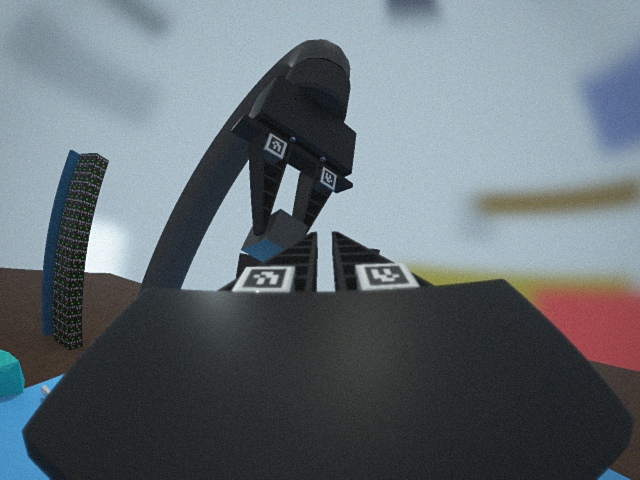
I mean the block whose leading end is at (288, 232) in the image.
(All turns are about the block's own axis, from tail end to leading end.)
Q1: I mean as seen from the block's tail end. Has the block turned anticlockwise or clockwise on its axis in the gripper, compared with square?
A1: Anticlockwise

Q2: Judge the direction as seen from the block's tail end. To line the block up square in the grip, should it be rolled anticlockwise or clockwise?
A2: Clockwise
